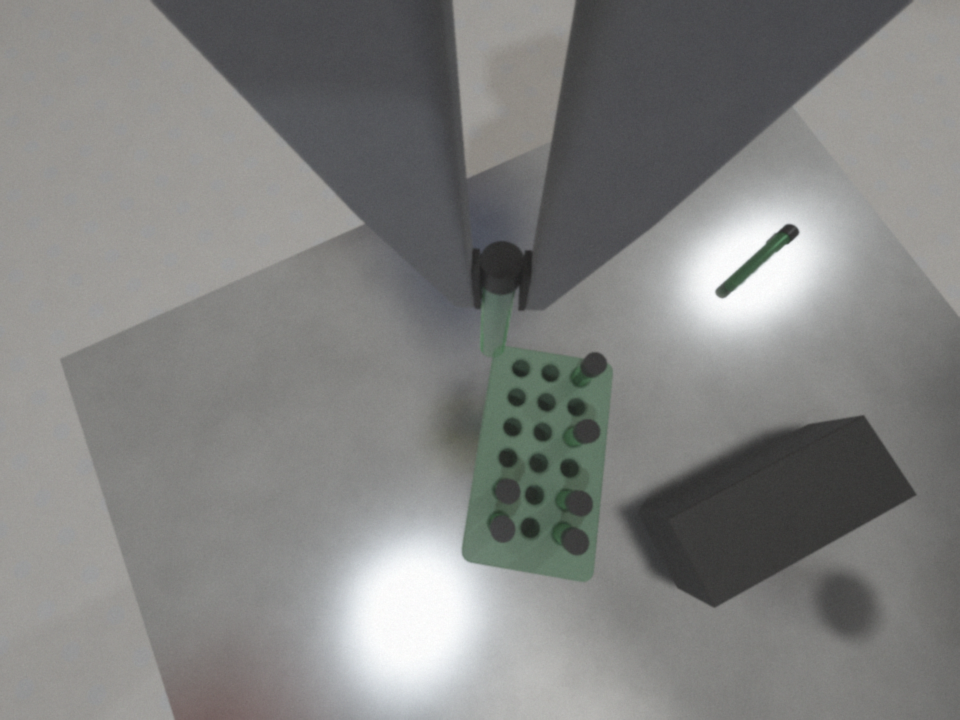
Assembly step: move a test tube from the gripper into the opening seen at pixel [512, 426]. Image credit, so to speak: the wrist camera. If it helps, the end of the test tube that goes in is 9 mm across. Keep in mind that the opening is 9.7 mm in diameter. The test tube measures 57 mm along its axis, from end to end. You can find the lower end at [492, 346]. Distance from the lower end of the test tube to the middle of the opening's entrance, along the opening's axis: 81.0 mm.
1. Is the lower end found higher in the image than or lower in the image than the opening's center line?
Higher
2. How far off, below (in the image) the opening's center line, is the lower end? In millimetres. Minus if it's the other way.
-20
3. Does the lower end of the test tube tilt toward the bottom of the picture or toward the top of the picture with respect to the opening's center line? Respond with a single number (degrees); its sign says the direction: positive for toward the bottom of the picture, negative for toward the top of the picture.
5.9
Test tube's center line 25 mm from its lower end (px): [495, 316]
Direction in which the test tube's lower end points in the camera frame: [-0.02, 0.34, 0.94]
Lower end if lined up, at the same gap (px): [531, 402]
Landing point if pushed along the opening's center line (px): [485, 388]
